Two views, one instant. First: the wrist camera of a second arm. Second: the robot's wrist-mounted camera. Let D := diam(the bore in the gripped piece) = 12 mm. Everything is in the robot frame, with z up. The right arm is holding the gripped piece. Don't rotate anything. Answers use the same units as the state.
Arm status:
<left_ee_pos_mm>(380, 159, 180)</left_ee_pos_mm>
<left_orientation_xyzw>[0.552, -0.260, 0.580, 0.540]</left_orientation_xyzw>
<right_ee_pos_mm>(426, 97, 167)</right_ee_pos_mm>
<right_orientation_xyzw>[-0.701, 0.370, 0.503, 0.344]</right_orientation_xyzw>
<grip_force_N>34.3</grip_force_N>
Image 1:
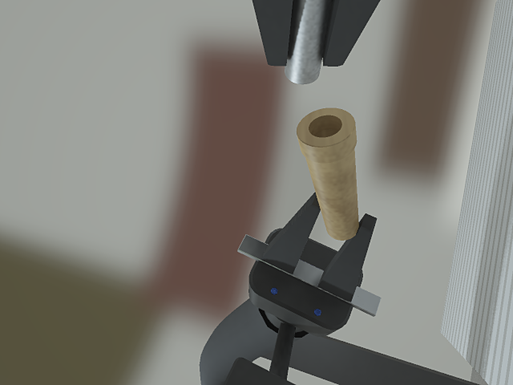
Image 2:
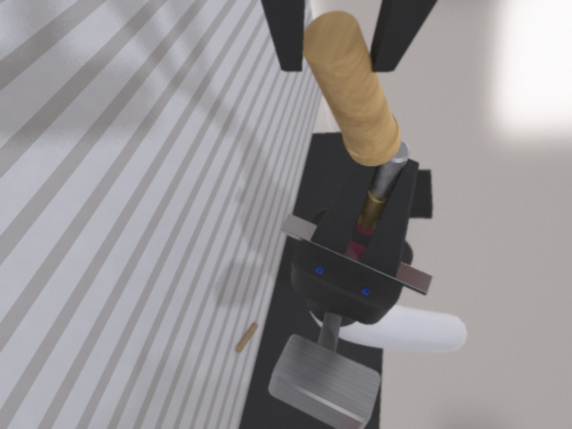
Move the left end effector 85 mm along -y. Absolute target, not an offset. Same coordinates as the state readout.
(380, 74, 180)
